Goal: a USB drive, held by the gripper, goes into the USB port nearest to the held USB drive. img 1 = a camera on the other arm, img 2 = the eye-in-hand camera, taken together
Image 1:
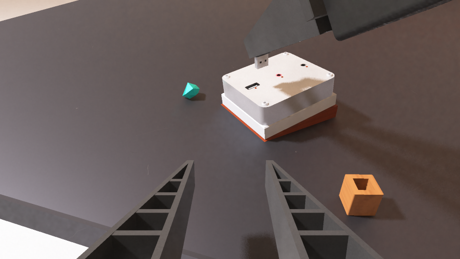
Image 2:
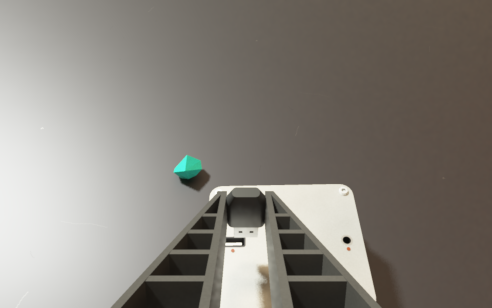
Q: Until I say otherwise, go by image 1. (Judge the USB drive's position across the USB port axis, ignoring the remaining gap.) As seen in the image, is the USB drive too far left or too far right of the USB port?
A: Too far right
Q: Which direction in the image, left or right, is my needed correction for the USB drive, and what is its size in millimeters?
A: Left, 10 mm
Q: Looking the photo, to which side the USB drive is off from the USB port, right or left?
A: Right
